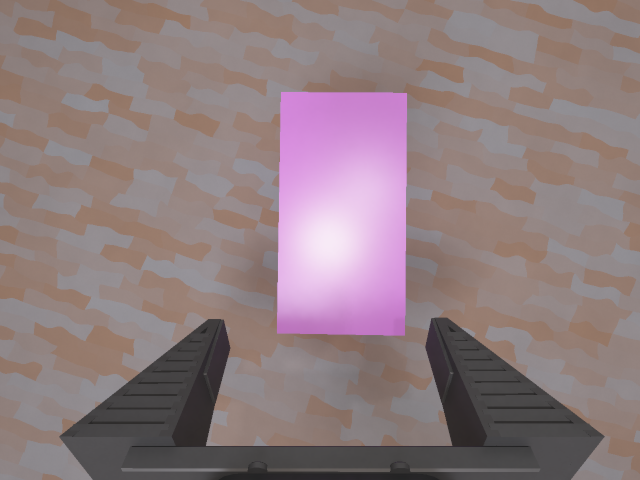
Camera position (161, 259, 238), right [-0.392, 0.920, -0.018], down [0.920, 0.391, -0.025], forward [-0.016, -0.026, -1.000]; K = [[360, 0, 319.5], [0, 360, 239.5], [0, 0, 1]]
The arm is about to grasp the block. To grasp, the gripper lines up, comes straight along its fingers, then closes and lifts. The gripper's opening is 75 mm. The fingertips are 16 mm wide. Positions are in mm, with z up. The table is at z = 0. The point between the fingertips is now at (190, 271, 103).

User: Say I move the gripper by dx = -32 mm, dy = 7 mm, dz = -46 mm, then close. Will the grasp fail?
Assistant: Yes.
